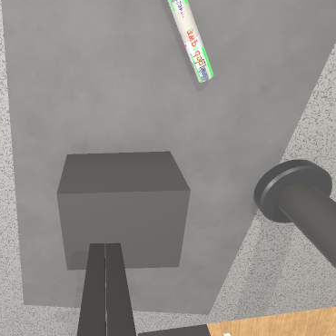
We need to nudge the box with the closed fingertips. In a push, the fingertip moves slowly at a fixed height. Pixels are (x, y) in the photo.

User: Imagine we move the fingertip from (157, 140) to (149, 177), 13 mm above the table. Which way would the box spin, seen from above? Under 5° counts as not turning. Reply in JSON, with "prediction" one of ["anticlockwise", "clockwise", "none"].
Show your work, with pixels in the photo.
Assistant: In the photo, it goes mostly down.
The center of mass is at (120, 208). Projected to the push's height, it's at (119, 193).
The push's line passes right of the center of mass.
Pushing down, right of the center of mass, turns it clockwise.
Answer: {"prediction": "clockwise"}
